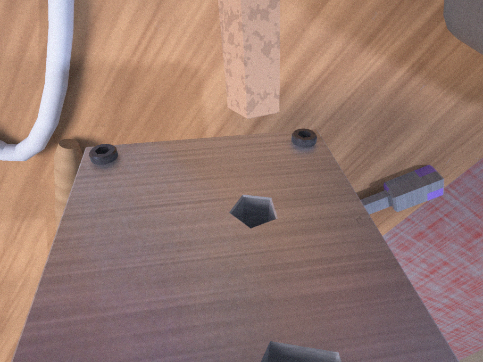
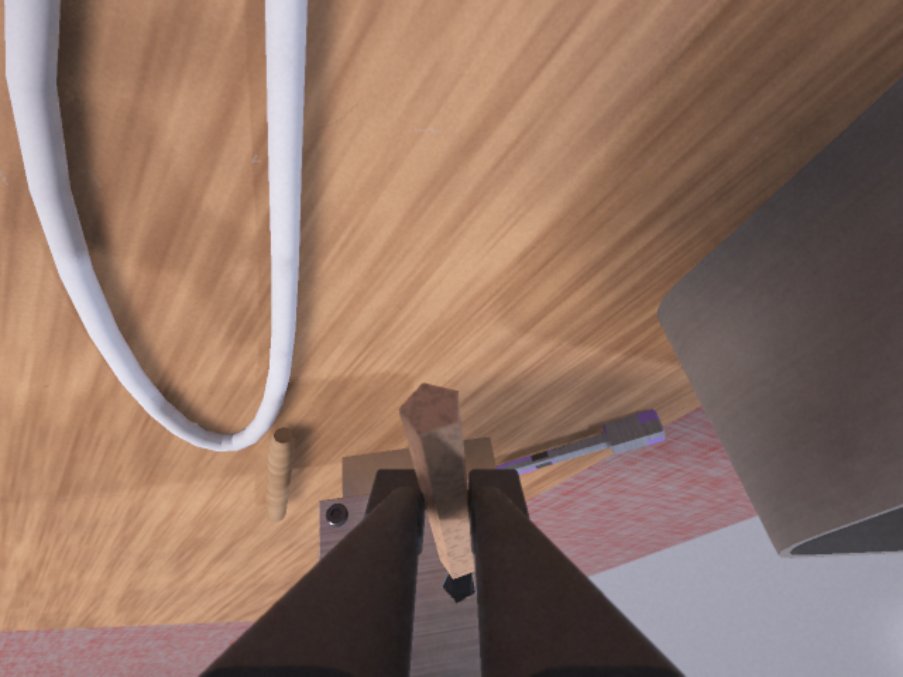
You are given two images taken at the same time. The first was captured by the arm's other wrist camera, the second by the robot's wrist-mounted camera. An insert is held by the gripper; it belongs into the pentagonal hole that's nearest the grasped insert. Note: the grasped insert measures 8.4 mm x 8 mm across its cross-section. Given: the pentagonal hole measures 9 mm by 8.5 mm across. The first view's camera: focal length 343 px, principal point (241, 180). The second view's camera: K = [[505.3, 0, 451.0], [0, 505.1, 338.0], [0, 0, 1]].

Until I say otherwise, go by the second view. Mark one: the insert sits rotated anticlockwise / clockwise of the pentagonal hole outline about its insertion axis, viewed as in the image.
clockwise
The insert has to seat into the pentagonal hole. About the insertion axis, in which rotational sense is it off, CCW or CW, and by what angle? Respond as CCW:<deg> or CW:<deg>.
CW:8
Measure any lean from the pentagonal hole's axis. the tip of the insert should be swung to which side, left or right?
left
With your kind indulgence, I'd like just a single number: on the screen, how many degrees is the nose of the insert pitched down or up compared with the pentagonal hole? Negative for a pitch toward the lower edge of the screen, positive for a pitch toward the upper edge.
-2°
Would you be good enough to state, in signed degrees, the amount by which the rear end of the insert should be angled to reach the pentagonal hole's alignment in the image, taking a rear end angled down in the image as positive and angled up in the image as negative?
+2°
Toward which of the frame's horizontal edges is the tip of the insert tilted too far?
Toward the bottom edge
